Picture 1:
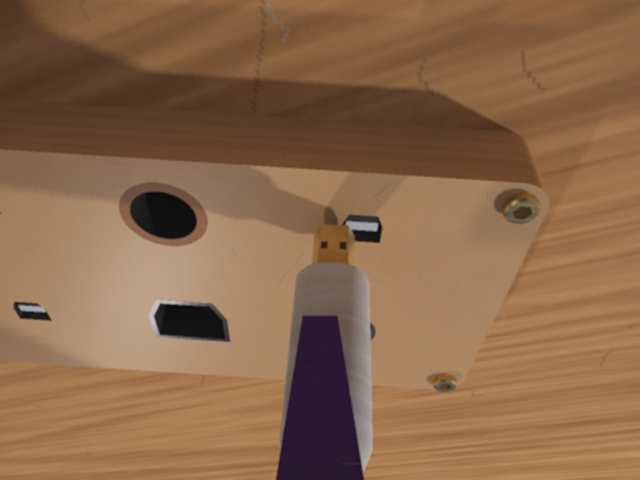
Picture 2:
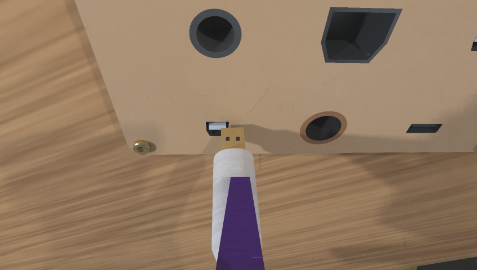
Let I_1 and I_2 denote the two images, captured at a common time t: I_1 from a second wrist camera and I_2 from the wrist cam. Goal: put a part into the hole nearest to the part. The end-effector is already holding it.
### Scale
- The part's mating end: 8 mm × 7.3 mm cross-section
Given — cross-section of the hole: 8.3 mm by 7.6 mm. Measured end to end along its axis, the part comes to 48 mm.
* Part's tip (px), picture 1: (334, 236)
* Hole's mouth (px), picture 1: (361, 229)
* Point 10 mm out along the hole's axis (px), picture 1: (362, 266)
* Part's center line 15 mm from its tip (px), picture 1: (331, 297)
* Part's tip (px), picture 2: (232, 134)
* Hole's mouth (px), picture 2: (217, 129)
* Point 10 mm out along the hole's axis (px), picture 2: (217, 149)
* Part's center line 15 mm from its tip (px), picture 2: (233, 166)
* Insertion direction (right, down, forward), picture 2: [-0.05, -0.73, 0.68]
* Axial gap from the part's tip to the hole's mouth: 3 mm
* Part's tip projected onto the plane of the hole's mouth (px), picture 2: (232, 128)
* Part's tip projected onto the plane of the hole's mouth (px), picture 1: (334, 227)
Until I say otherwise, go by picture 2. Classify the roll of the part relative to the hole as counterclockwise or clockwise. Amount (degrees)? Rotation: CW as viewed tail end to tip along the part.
Counterclockwise, 2°
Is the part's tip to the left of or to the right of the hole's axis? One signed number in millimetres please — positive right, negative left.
+6
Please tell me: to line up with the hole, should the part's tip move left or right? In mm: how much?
Left, 6 mm
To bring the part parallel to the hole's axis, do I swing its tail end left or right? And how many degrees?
0°
